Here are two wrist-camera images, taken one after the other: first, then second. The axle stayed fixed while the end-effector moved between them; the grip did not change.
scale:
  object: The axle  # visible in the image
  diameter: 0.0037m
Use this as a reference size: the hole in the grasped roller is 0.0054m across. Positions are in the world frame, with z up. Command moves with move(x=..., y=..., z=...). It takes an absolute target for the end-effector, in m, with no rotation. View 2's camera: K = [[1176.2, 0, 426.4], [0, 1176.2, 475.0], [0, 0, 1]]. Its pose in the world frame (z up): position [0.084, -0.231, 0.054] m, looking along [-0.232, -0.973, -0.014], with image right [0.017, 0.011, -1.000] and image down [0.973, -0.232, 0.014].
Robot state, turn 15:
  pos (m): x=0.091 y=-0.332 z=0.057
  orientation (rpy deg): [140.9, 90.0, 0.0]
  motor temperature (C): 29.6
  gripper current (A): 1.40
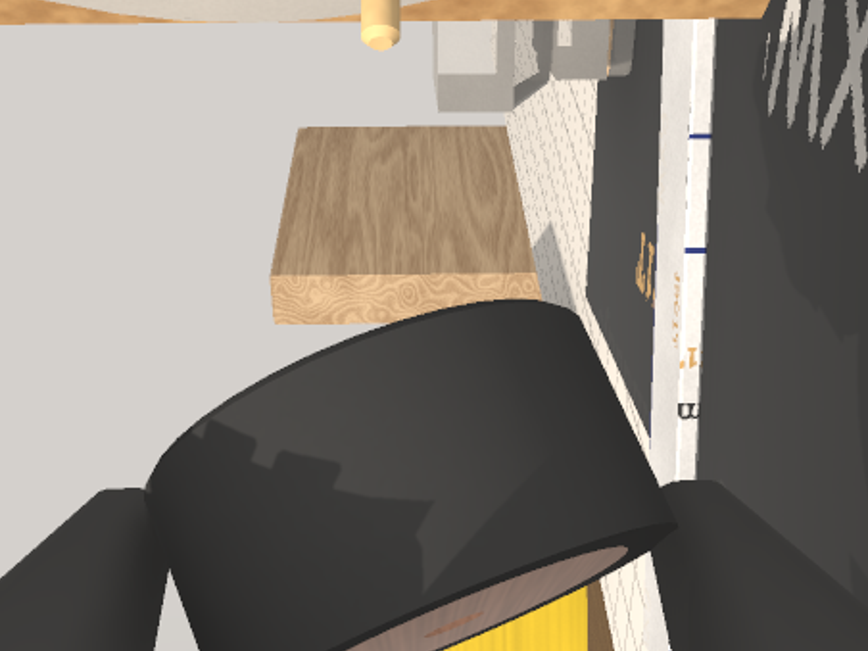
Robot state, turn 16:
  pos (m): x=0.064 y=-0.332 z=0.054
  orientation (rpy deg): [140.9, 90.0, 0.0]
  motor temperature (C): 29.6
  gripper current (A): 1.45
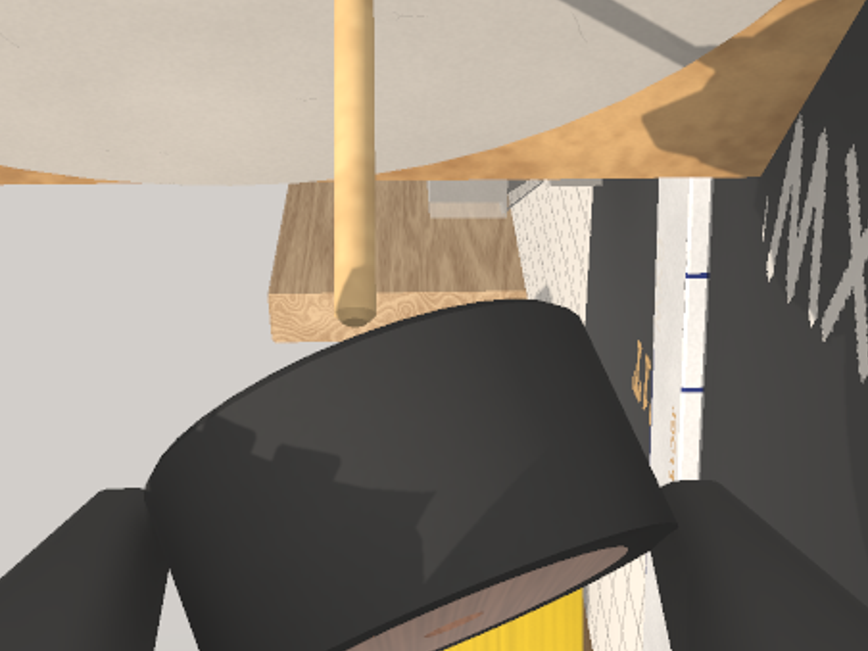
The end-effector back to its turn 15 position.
move(x=0.091, y=-0.332, z=0.057)
